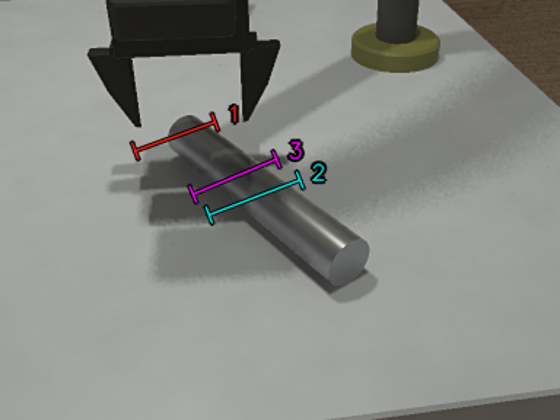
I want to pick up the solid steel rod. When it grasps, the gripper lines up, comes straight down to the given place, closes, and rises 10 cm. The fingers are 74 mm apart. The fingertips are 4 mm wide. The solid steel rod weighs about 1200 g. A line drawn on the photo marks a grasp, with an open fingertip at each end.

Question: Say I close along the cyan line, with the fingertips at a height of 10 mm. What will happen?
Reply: It's held firmly, and lifts cleanly.
